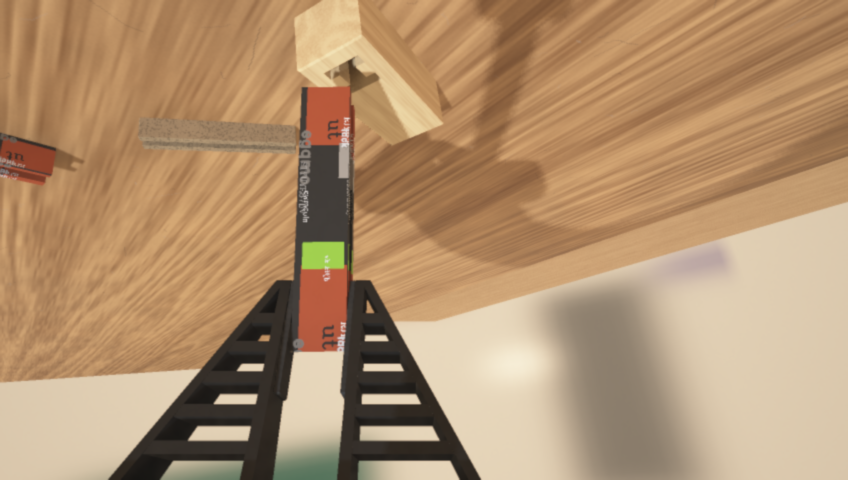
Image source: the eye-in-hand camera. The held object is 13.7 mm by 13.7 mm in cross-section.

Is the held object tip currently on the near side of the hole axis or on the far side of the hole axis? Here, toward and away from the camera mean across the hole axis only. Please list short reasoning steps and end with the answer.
Tip at [329, 99], hole at [353, 76]
Gap along the axis ≈ 17.6 mm
Pushed straight in, it lands at [325, 52]
Its miss has a component of 24.7 px to the near side
Scale that way ≈ 2.2 px/mm
Offset = 24.7 / 2.2 = 11.2 mm
Answer: Near side
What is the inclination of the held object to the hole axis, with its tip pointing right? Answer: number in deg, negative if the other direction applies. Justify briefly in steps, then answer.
Tip at [329, 99]
50 mm back along its center line: [325, 264]
If it were straight, that would be at [343, 258]
The difference has a component of 19.3 px left
At about 3.78 px/mm, that's 19.3 / 3.78 = 5.1 mm
Its back end leans asin(5.1 / 50) = 6° that way, so its tip points right
Answer: 6
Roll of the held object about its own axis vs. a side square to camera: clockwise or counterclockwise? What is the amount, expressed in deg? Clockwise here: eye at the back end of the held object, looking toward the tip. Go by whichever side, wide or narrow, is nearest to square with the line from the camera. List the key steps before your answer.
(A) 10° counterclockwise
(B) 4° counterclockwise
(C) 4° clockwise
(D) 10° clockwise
Across its tip, its midline runs from [306, 99] to [352, 99]
Square to the camera, that would run from [306, 97] to [352, 101]
So it's rolled about 10° counterclockwise
Answer: A
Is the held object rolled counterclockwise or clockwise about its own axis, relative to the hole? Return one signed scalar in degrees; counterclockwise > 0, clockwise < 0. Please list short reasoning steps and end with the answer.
Across its tip, its midline runs from [306, 99] to [352, 99]
Matched to the hole, that would run from [311, 105] to [348, 93]
So it's rolled about 29° clockwise
Answer: -29
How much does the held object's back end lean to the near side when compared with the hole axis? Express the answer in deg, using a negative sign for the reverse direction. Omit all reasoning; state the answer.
-7
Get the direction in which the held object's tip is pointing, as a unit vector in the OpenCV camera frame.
[-0.02, -0.98, 0.21]
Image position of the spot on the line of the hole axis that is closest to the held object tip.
[357, 120]
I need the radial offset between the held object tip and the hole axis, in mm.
13.8 mm
